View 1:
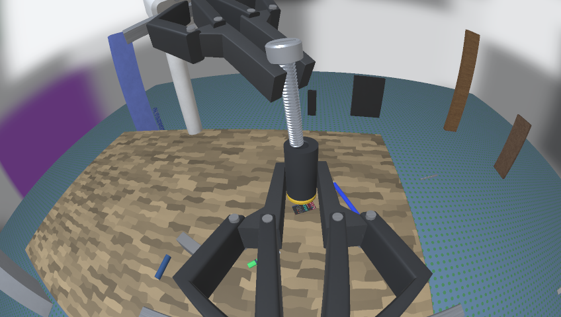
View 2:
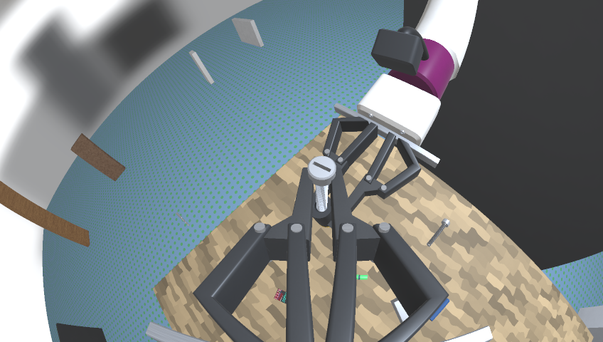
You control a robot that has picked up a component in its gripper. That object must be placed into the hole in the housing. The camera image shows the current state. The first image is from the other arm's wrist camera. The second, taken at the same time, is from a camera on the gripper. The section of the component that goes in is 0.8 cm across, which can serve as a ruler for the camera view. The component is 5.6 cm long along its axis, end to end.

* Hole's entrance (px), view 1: [301, 144]
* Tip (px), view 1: [296, 143]
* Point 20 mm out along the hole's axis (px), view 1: [300, 110]
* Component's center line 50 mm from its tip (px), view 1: [284, 54]
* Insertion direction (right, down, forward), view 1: [0.07, 0.83, 0.55]
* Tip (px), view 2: [321, 207]
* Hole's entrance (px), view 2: [319, 205]
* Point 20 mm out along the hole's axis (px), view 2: [314, 197]
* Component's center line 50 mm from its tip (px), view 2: [321, 172]
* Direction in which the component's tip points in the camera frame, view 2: [0.08, 0.53, 0.85]
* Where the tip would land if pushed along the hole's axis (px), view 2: [321, 207]
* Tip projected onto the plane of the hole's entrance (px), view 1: [296, 144]
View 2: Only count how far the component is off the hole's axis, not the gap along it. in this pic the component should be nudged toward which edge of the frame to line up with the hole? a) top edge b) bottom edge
a
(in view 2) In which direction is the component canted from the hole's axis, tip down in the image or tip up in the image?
Down
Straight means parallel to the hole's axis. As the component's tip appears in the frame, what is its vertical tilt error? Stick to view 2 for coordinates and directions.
Tip tilted down
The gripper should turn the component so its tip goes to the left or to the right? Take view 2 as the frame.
So the tip goes to the right.
